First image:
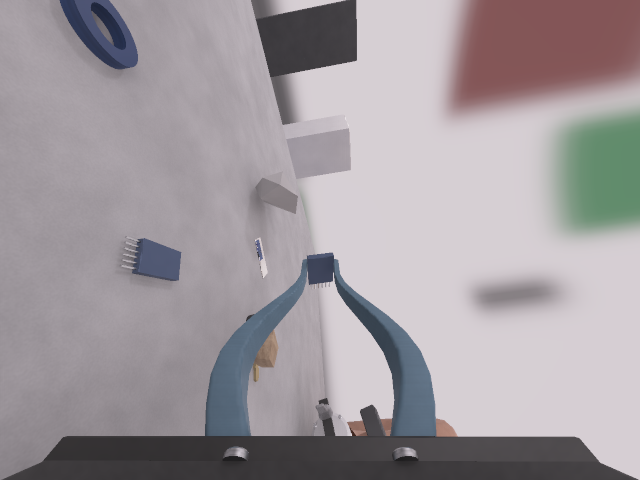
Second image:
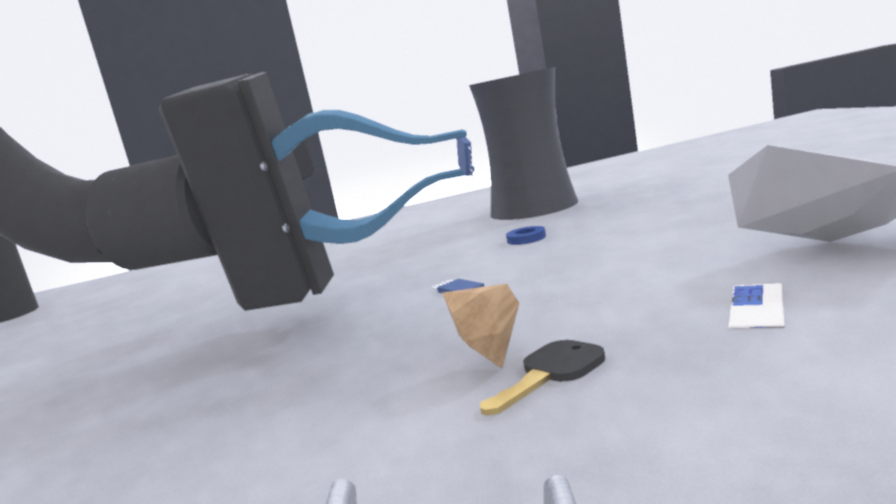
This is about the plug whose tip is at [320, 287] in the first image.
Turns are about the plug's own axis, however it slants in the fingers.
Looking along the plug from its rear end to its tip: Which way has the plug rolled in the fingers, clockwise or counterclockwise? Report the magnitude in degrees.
counterclockwise, 10°
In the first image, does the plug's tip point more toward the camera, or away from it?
away
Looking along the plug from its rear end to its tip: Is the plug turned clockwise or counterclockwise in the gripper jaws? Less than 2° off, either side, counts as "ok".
counterclockwise
